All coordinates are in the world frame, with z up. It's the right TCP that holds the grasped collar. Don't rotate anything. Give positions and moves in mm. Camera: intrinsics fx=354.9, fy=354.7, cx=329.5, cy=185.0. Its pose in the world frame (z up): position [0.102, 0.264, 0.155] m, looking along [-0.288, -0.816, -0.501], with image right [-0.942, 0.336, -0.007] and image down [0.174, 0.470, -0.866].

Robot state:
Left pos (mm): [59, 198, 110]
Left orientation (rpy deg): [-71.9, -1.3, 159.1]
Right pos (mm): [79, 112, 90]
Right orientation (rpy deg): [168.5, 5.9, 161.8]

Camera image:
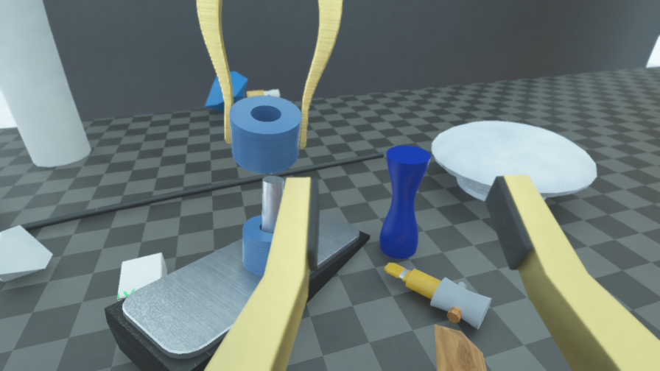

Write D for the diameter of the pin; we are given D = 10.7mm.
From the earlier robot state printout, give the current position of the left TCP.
[59, 198, 110]

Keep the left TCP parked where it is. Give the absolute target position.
[59, 198, 110]
